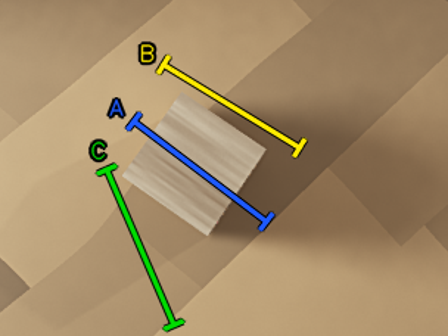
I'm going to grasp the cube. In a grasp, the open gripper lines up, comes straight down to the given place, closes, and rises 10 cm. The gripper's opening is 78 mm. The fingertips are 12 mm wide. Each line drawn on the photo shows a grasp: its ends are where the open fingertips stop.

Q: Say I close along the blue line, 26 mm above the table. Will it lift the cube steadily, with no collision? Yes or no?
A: Yes
